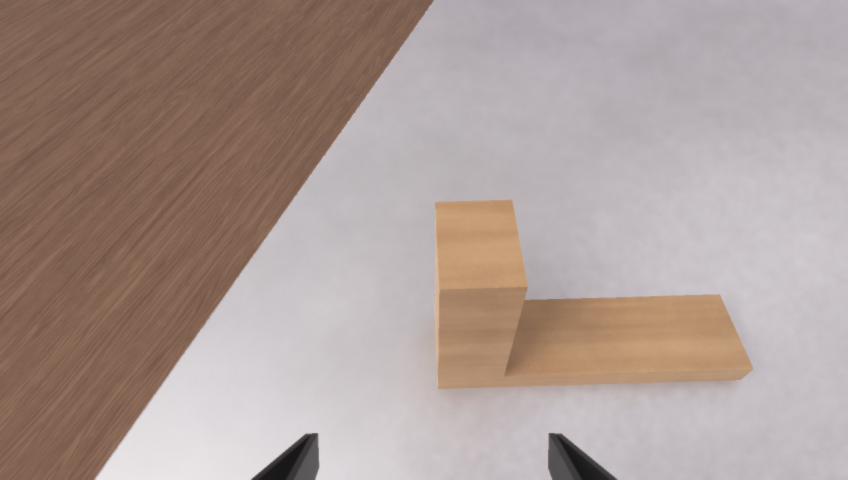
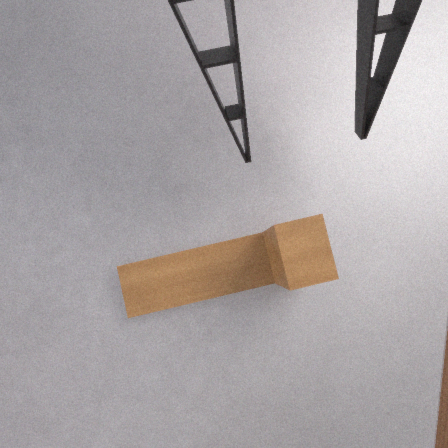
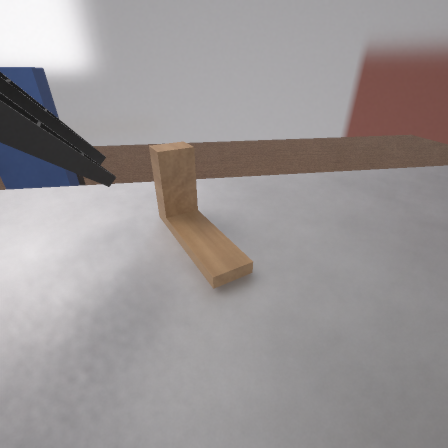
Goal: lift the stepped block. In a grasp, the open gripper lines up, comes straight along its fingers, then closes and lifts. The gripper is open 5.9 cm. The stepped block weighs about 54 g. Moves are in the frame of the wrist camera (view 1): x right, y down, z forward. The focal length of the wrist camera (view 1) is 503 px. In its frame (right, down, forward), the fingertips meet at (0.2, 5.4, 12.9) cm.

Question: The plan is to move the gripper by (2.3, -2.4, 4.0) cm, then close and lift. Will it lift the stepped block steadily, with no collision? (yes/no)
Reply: yes

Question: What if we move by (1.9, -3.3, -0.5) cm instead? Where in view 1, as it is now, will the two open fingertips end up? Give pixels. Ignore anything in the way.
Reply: (390, 327) and (629, 326)

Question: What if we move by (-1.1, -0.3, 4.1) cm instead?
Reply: (312, 391) and (486, 391)

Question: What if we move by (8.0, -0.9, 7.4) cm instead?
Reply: (555, 352) and (702, 351)

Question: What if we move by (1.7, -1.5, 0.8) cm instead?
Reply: (387, 382) and (603, 381)

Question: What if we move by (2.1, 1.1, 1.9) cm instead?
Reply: (404, 459) and (605, 460)

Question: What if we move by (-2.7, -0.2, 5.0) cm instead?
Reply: (273, 385) and (438, 384)

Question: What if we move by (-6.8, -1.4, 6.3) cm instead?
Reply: (174, 344) and (328, 343)

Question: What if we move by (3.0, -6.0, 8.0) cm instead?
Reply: (429, 225) and (571, 225)
